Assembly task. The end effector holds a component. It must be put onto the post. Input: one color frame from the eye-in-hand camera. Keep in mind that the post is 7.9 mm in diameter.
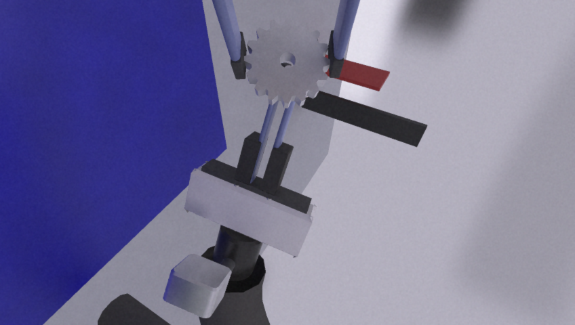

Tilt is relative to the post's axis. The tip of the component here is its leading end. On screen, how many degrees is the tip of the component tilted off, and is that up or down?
10°, down

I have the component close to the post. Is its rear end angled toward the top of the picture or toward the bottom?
Top

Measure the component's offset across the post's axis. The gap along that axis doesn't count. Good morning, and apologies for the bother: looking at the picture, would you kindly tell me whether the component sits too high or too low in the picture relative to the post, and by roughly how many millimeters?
Too low, by 9.7 mm

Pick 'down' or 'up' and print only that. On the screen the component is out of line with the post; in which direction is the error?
down

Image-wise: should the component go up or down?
Up

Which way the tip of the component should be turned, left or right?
It should be turned to the right.

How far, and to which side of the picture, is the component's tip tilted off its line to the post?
11° to the left

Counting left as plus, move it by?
7.9 mm
